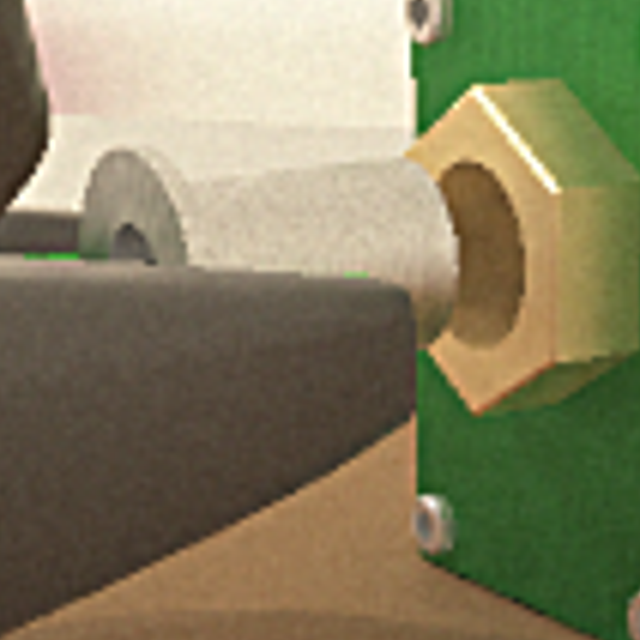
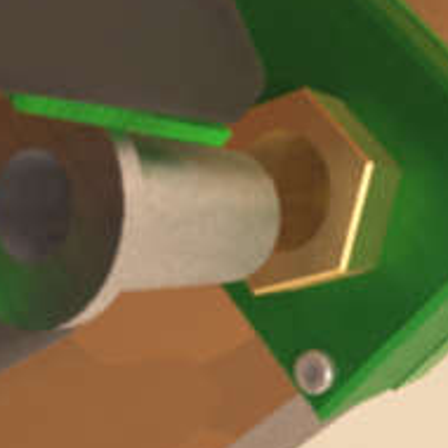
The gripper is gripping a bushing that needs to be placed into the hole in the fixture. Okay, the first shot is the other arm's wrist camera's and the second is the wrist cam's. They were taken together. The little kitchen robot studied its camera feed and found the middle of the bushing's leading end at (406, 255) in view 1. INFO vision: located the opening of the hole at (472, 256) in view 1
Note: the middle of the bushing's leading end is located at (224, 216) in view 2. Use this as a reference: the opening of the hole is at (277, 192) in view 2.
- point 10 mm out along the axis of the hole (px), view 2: (226, 187)
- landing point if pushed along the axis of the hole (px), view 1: (494, 244)
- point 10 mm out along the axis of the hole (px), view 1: (373, 269)
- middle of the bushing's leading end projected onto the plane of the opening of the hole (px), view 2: (269, 218)
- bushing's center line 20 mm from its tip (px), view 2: (78, 209)

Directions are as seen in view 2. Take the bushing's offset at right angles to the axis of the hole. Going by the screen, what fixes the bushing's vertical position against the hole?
Bring it higher

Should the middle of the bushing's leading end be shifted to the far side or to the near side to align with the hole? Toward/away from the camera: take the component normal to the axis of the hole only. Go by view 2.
near side

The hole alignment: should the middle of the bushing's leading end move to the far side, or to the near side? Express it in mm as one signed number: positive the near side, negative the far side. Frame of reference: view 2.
1.1
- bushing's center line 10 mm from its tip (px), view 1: (300, 268)
